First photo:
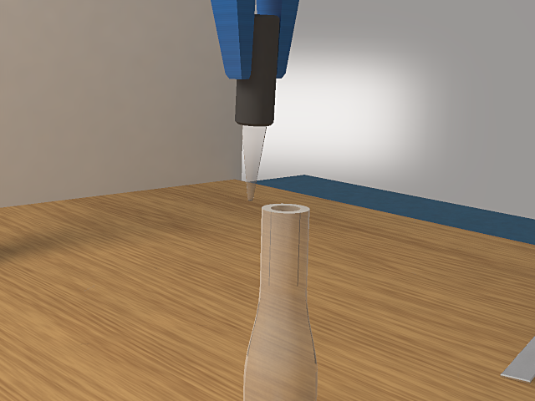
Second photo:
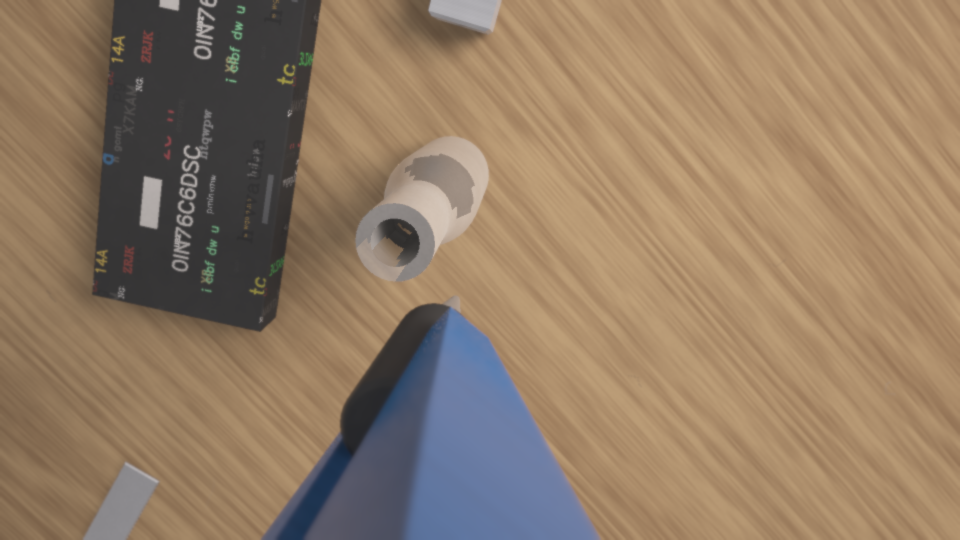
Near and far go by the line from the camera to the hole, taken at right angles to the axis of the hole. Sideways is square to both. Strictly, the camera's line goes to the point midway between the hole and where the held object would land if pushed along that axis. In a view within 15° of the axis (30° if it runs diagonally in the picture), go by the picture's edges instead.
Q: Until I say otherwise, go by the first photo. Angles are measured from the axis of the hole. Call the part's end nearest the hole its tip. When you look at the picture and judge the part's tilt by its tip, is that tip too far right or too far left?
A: The tip is too far left.
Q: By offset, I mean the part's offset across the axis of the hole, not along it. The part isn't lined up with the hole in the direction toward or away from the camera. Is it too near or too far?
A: Too far
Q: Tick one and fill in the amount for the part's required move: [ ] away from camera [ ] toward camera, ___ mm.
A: Toward camera, 12.7 mm
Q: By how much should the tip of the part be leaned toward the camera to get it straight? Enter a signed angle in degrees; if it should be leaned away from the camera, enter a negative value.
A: 2°
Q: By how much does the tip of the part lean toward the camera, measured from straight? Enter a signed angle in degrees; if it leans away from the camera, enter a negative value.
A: -2°
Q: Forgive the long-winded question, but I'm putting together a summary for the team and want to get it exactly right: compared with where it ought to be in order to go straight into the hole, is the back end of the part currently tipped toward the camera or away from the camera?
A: Toward
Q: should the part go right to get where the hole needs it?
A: yes
